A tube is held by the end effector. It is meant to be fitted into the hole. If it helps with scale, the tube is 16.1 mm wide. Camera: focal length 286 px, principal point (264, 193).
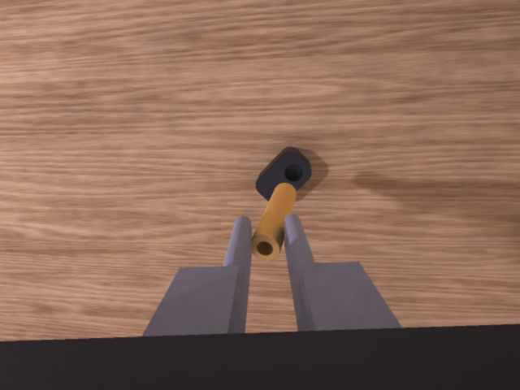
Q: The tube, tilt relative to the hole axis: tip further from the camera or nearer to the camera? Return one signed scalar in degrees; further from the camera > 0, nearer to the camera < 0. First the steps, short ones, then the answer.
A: Tip at (285, 193)
50 mm back along its center line: (271, 229)
If it were straight, that would be at (281, 225)
The difference has a component of 5.0 px further from the camera
At about 1.58 px/mm, that's 5.0 / 1.58 = 3.2 mm
Its back end leans asin(3.2 / 50) = 4° that way, so its tip points nearer to the camera
=> -4
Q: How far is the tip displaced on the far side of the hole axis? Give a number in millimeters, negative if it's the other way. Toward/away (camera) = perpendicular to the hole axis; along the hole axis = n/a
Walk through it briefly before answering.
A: Tip at (285, 193), hole at (293, 173)
Gap along the axis ≈ 62.3 mm
Pushed straight in, it lands at (287, 169)
Its miss has a component of 3.5 px nearer to the camera
Scale that way ≈ 1.04 px/mm
Offset = 3.5 / 1.04 = 3.4 mm
=> -3.4
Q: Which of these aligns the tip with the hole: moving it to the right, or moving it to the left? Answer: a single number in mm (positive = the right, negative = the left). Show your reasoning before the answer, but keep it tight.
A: Tip at (285, 193), hole at (293, 173)
Gap along the axis ≈ 62.3 mm
Pushed straight in, it lands at (287, 169)
Its miss has a component of 6.0 px to the left
Scale that way ≈ 1.08 px/mm
Offset = 6.0 / 1.08 = 5.6 mm
=> 5.6
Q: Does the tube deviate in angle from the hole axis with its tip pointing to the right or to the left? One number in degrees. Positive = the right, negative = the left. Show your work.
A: Tip at (285, 193)
50 mm back along its center line: (271, 229)
If it were straight, that would be at (281, 225)
The difference has a component of 9.4 px to the left
At about 1.78 px/mm, that's 9.4 / 1.78 = 5.3 mm
Its back end leans asin(5.3 / 50) = 6° that way, so its tip points to the right
=> 6
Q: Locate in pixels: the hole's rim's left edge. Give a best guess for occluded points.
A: (284, 172)
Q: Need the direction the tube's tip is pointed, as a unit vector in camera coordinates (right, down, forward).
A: [0.21, -0.41, 0.89]
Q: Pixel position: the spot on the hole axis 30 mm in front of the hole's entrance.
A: (293, 183)
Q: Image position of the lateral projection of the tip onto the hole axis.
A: (292, 198)
